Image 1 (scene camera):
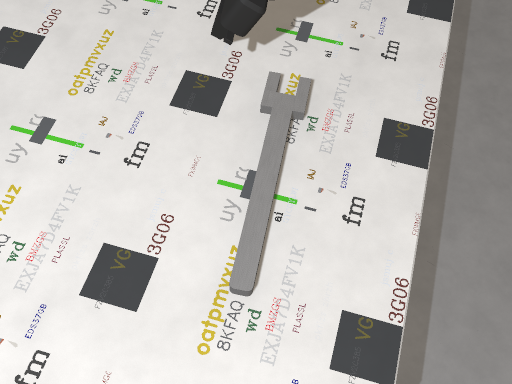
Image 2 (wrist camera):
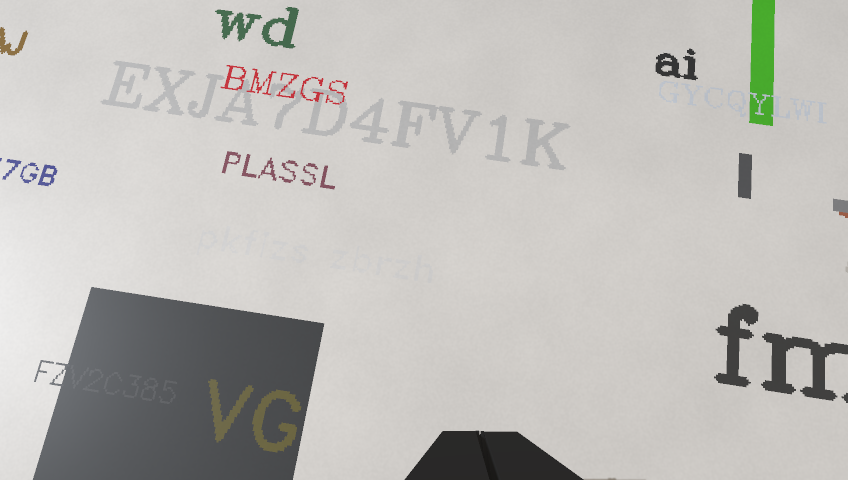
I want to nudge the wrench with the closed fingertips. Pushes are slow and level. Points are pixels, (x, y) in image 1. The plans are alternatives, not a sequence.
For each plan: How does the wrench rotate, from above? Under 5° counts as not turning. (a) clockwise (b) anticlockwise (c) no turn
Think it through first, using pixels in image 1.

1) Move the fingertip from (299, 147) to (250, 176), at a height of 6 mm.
Center of mass: (270, 163)
Looking along the push, its line passes 1 mm left of the center of mass.
That leaves almost no lever to turn it.
Answer: c

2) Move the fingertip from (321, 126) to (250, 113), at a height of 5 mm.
Center of mass: (270, 163)
Looking along the push, its line passes 67 mm right of the center of mass.
Pushing on the right turns it counterclockwise.
Answer: b

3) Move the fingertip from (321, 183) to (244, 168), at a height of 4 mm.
Center of mass: (270, 163)
Looking along the push, its line passes 11 mm left of the center of mass.
Pushing on the left turns it clockwise.
Answer: a

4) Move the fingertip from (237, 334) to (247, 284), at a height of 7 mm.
Center of mass: (270, 163)
Looking along the push, its line passes 2 mm right of the center of mass.
That leaves almost no lever to turn it.
Answer: c

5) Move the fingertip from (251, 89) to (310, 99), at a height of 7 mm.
Center of mass: (270, 163)
Looking along the push, its line passes 102 mm left of the center of mass.
Pushing on the left turns it clockwise.
Answer: a

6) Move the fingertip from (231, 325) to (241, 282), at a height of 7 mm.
Center of mass: (270, 163)
The line of the push goes through the center of mass.
That leaves almost no lever to turn it.
Answer: c
